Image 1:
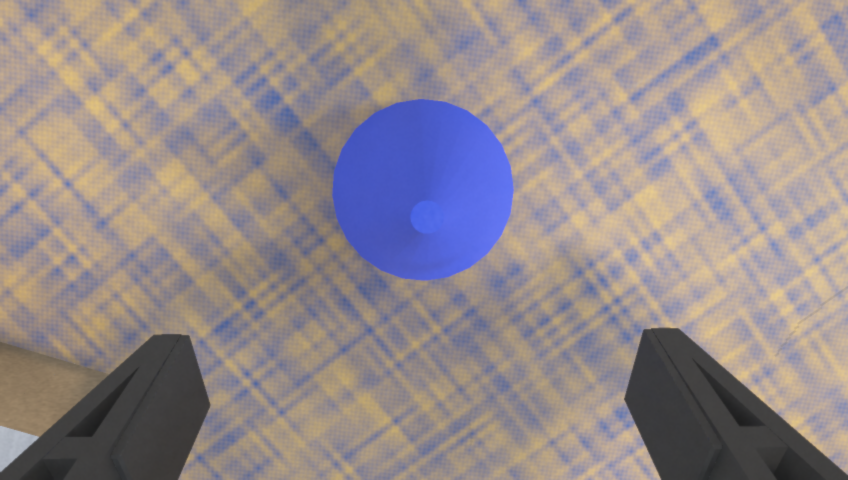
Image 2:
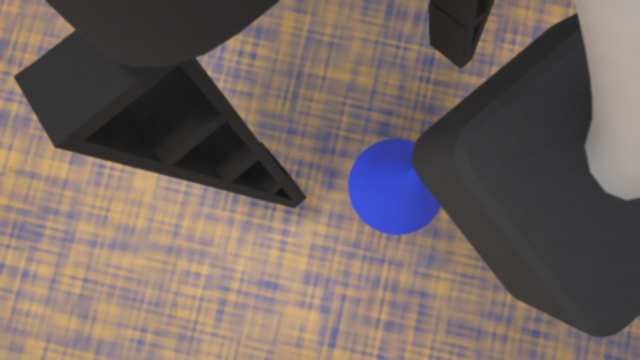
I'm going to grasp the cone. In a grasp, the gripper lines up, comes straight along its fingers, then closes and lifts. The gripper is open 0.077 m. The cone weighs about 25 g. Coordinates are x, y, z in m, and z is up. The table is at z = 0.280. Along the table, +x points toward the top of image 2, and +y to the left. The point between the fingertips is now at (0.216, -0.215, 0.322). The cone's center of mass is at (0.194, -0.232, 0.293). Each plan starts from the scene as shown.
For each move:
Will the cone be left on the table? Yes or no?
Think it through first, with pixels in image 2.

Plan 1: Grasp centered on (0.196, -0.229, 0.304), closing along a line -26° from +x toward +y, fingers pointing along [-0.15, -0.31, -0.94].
Open fingertips: (359, 257) and (437, 93)
Their height above the table: 0.024 m
Way in: clear.
The fingers overlap it by 0.020 m from their tips.
Width at the pads: 0.022 m
Once gripped, the pads press on it about 25° from head-on.
Weight: about 25 g
Center of mass: (401, 183)
The pads can hold that.
Answer: No

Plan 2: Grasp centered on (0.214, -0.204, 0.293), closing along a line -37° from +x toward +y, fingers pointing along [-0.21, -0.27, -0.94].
Open fingertips: (285, 207) and (388, 72)
Their height above the table: 0.013 m
Way in: clear.
Between the pads: nothing. They close 0.014 m to the side of it.
Answer: Yes
